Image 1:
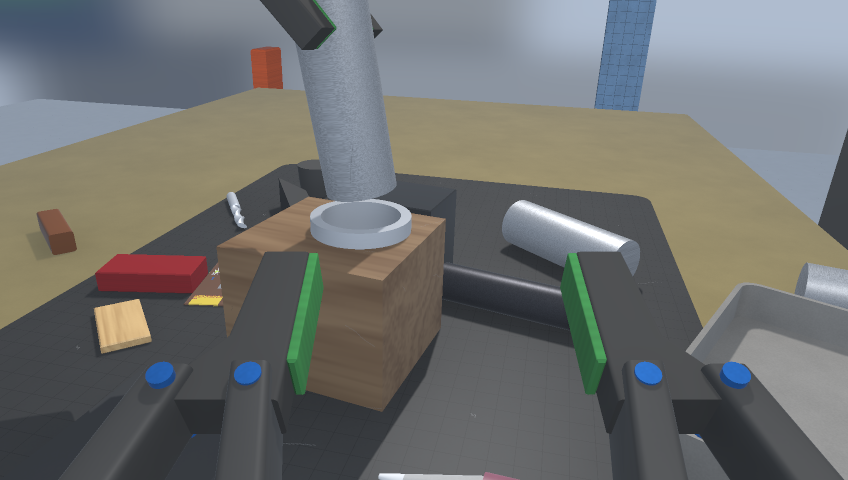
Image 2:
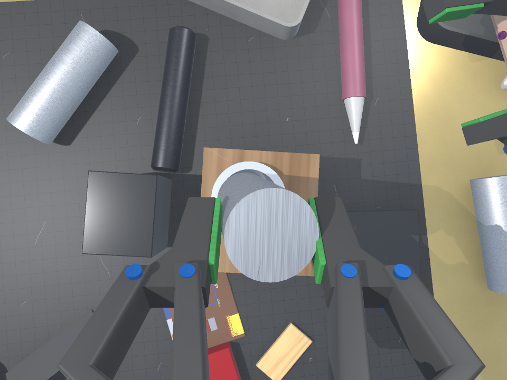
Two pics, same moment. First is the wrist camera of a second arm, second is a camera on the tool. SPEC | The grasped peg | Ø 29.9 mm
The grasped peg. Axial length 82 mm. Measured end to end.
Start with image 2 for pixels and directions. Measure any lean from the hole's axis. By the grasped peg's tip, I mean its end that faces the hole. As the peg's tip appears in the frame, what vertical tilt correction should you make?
Tip tilted down
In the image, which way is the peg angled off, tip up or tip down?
Tip up
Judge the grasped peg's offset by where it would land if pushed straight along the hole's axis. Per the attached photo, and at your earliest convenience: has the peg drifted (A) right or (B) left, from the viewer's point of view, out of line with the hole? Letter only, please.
B
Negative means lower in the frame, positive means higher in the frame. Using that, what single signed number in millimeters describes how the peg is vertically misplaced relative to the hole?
-0.8 mm
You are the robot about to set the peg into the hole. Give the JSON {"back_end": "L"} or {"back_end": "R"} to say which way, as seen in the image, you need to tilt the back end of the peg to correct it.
{"back_end": "L"}
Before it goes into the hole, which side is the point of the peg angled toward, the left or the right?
It's angled toward the left.
